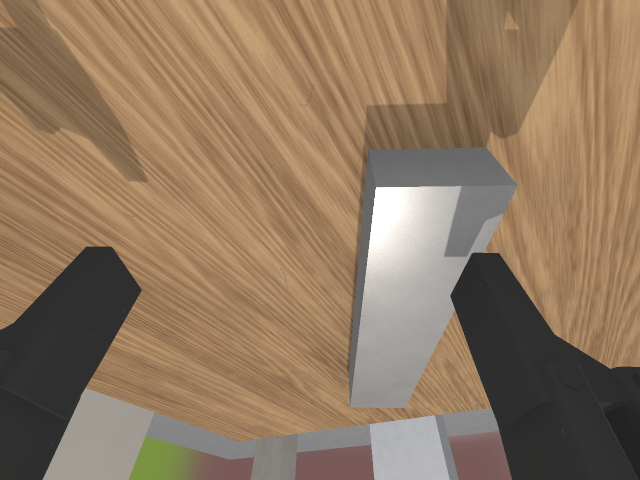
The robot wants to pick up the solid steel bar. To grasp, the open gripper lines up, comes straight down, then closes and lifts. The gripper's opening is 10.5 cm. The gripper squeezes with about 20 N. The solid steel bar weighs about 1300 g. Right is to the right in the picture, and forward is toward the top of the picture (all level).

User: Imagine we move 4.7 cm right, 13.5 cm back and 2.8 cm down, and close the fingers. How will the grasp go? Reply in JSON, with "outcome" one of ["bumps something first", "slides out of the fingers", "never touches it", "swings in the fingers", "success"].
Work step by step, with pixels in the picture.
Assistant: Open fingertips: (300, 366) and (451, 369)
Their height above the table: 0.7 cm
Way in: clear.
The fingers overlap it by 1.6 cm from their tips.
Width at the pads: 3.9 cm
Once gripped, the pads press on it head-on.
Weight: about 1300 g
Center of mass: (393, 325), 6.6 cm horizontally from the middle of where it's gripped
That's more twist than the pads can resist.
Answer: {"outcome": "swings in the fingers"}
